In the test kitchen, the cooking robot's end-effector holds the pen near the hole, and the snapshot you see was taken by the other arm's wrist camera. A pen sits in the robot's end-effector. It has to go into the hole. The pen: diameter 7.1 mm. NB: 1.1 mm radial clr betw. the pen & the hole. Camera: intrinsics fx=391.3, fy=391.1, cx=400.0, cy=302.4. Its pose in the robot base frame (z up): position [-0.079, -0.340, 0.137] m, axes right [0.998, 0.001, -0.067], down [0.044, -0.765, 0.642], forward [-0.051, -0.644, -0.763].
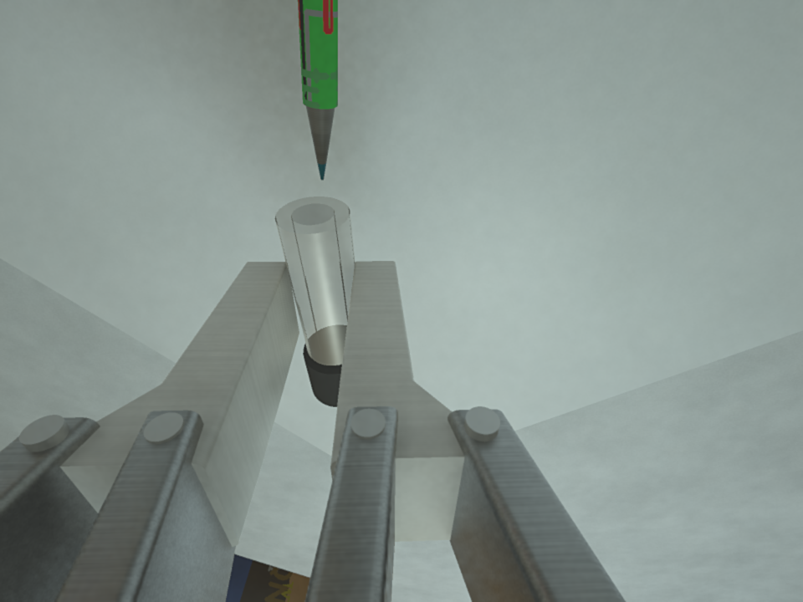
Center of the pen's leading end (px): [322, 179]
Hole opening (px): [312, 213]
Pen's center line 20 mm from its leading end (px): [319, 84]
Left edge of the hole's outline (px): [291, 216]
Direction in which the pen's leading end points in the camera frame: [-0.11, 0.75, 0.65]
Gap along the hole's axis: 2.7 mm
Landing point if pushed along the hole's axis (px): [323, 190]
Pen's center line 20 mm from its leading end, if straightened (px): [308, 84]
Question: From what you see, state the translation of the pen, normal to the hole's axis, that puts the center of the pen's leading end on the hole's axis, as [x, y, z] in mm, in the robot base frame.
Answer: [0.0, -0.5, 11.1]
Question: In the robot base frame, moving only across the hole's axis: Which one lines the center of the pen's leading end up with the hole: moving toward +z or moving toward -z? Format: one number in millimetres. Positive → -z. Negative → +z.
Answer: -11.1
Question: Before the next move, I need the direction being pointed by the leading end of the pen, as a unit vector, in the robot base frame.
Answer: [-0.11, -0.99, -0.01]
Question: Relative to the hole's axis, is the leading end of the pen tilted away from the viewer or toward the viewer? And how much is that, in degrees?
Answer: 0 degrees
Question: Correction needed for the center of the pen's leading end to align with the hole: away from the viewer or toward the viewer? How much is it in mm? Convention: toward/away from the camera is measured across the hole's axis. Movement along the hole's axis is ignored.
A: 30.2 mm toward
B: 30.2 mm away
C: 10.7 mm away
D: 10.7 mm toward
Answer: D
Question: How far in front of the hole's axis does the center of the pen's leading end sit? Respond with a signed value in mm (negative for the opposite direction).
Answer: -10.7
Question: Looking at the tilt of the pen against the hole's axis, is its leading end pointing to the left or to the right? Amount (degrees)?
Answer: 6 degrees left
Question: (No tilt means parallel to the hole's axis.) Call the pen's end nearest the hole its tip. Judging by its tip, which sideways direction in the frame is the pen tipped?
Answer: Left
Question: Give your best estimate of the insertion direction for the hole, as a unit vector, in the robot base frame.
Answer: [0.00, -1.00, -0.04]
